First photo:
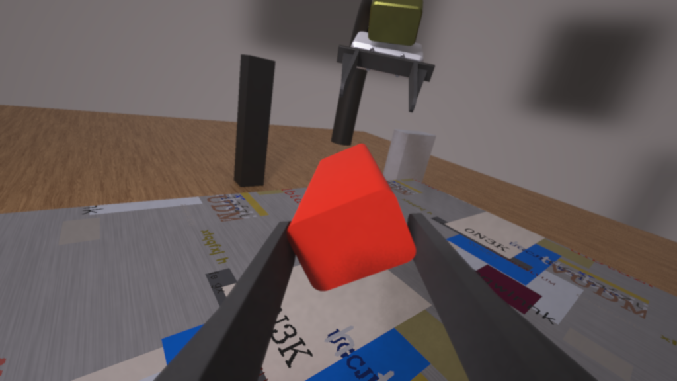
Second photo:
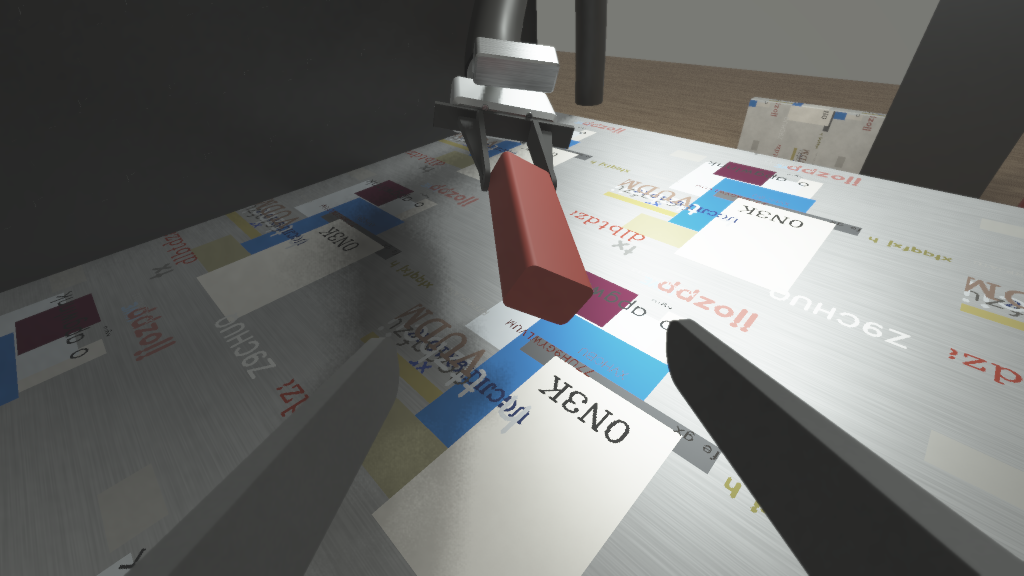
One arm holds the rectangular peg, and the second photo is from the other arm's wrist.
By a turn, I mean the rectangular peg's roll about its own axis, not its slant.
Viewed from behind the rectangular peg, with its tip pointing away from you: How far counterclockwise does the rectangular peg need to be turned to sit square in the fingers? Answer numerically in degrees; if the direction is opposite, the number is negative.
-19
